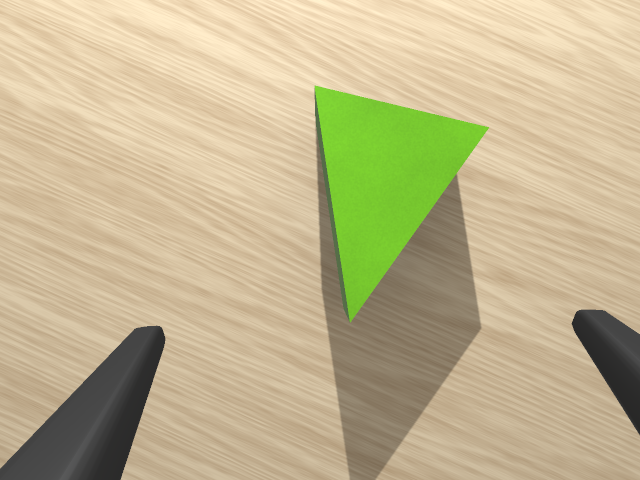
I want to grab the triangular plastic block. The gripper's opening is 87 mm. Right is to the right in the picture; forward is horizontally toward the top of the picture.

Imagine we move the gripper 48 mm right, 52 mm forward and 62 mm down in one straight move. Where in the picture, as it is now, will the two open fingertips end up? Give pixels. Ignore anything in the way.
[361, 157] and [601, 148]

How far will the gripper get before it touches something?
About 76 mm
